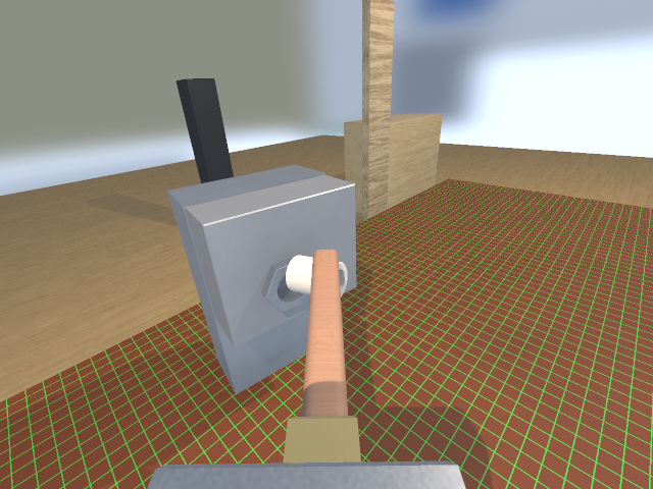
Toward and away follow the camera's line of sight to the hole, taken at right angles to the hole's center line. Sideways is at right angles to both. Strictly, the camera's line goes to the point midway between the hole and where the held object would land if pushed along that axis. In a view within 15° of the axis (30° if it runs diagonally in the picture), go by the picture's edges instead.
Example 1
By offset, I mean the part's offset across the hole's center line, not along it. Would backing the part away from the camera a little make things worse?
No
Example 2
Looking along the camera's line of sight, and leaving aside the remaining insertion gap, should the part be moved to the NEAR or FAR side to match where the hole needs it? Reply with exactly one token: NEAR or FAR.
FAR
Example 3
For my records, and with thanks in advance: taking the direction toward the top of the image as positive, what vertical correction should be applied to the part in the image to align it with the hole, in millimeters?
-6.7 mm
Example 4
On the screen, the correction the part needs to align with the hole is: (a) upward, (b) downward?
(b) downward
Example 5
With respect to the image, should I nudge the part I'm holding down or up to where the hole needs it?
down
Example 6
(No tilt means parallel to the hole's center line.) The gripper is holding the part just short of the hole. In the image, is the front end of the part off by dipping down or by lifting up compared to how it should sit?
down
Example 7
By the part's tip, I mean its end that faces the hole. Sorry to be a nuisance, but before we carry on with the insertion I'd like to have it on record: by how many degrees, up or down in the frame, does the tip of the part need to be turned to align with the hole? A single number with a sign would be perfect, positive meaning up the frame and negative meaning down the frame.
+22°
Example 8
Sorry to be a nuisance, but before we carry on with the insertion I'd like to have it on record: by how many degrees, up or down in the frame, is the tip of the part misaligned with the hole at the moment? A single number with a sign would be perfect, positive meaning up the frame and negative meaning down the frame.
-22°
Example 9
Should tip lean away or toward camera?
away
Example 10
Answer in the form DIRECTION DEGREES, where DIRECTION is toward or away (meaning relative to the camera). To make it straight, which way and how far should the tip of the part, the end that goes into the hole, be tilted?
away 11
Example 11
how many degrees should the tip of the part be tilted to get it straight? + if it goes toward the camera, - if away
-11°
